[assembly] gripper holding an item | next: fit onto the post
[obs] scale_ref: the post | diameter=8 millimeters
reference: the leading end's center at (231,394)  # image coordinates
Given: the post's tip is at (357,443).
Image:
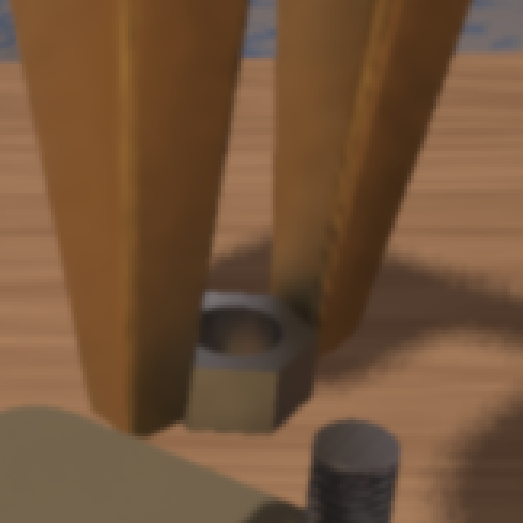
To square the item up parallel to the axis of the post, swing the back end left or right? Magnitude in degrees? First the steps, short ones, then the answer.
Leading end at (231,394)
10 mm back along its center line: (237,299)
If it were straight, that would be at (237,299)
The difference has a component of 0.0 px left
At about 11.48 px/mm, that's 0.0 / 11.48 = 0.0 mm
Its back end leans asin(0.0 / 10) = 0° that way
Final answer: 0°

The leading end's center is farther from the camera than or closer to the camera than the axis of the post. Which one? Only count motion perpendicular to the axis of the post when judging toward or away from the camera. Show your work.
Leading end at (231,394), post at (357,443)
Gap along the axis ≈ 0.2 mm
Pushed straight on, it lands at (231,395)
Its miss has a component of 34.9 px farther from the camera
Scale that way ≈ 6.38 px/mm
Offset = 34.9 / 6.38 = 5.5 mm
Final answer: Farther

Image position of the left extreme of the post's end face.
(313,438)

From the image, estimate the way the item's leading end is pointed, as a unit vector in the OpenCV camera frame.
[-0.05, 0.83, 0.55]
